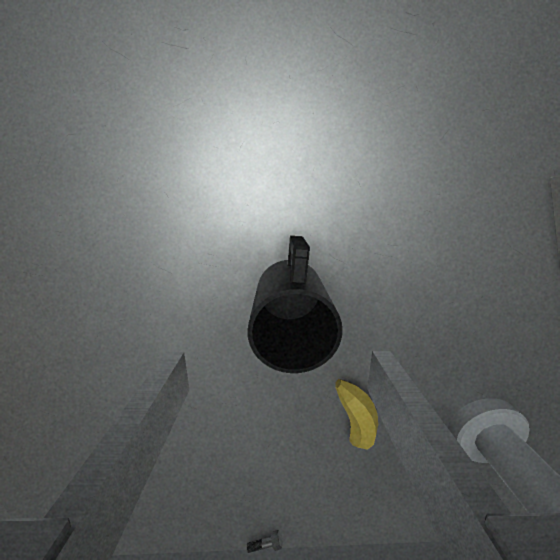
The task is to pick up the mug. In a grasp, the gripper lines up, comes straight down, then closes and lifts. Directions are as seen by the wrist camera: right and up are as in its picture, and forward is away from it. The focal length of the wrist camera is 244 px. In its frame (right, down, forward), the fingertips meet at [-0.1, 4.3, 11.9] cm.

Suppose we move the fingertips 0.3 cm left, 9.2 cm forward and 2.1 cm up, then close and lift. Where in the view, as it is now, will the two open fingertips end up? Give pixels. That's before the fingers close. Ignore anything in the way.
[224, 306] and [326, 305]

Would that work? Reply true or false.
false

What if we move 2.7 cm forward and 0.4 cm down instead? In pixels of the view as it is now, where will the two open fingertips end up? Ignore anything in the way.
[205, 360] and [352, 359]

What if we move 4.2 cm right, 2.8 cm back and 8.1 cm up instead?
[273, 178] and [509, 178]

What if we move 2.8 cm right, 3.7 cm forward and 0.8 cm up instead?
[253, 335] and [391, 334]

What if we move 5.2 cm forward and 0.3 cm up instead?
[216, 337] and [341, 337]
